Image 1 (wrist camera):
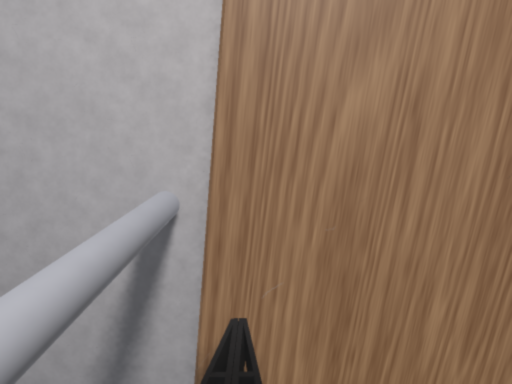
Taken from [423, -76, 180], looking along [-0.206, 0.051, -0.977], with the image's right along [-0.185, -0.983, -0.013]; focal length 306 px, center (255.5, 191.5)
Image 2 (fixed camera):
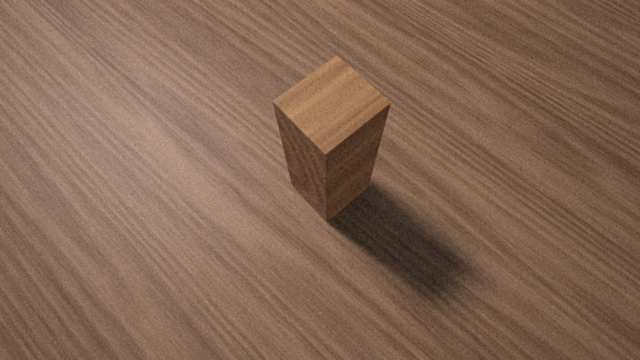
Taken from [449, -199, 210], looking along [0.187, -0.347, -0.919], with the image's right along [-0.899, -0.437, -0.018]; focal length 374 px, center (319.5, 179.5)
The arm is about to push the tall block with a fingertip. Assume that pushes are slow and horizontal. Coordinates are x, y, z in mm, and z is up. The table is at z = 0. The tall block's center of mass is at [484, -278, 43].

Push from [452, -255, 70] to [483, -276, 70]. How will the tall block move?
It starts to tip over.
